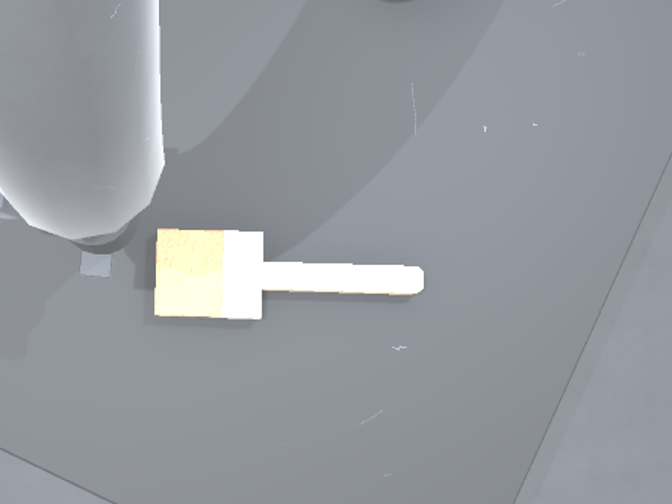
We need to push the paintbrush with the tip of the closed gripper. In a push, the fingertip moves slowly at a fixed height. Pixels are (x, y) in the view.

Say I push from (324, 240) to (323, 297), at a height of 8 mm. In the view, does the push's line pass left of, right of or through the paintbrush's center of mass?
Right of it

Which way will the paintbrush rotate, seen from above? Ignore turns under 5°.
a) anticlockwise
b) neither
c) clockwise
c
